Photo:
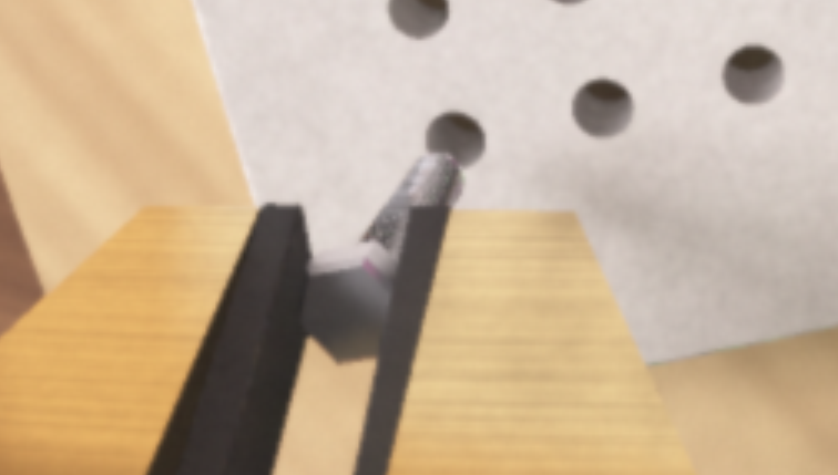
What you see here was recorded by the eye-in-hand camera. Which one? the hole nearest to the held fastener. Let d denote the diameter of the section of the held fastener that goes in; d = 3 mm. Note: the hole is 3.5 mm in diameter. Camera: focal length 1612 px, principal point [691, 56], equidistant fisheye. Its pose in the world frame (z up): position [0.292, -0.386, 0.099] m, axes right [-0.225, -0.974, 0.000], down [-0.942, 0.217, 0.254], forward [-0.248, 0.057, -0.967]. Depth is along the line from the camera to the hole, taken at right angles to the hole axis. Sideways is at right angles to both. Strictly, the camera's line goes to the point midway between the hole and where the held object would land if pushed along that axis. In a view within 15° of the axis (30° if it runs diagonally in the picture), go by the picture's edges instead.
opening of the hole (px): [455, 141]
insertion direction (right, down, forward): [0.00, -0.25, 0.97]
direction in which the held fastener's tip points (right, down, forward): [0.06, -0.25, 0.97]
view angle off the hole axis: 20°
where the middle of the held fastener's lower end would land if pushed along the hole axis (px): [454, 142]

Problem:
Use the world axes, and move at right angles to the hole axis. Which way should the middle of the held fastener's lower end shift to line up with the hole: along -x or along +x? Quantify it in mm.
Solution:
0 mm

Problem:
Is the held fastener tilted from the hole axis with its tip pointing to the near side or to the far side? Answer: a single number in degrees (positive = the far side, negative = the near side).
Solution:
-2

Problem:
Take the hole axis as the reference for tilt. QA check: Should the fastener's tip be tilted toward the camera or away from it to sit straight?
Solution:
The tip should be tilted 2° away from the camera.

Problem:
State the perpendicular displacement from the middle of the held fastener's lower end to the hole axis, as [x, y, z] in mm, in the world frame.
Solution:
[0.1, -0.1, 0.0]

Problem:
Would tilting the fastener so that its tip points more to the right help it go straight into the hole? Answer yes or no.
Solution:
no

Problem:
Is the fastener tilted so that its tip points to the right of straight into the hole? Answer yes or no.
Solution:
yes

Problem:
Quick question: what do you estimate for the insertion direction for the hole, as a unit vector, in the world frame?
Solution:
[0.00, 0.00, -1.00]

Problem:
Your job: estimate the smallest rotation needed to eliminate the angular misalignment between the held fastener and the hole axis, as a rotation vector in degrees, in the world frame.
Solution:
[4, -1, 0]
